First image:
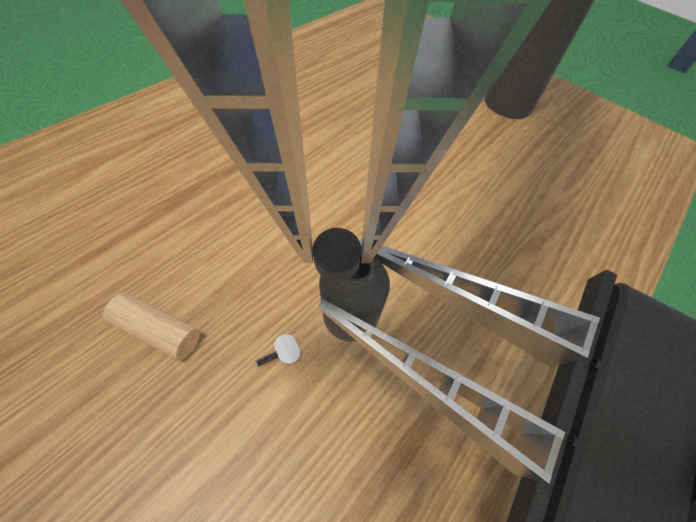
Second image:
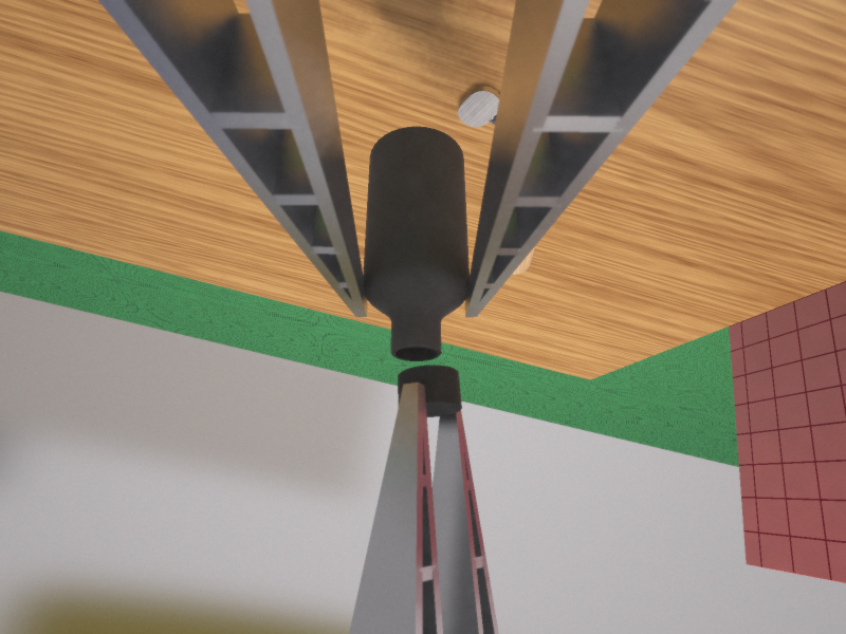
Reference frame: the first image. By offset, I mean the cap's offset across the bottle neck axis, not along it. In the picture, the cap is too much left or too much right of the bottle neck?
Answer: Too much left
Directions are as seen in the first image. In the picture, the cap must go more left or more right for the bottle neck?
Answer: More right
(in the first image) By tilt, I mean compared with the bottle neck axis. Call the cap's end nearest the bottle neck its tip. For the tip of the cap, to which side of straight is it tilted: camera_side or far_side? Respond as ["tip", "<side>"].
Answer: ["tip", "far_side"]
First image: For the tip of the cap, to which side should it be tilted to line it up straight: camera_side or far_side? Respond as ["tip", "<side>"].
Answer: ["tip", "camera_side"]
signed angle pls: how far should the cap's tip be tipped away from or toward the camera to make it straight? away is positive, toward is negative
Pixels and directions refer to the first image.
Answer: -3°
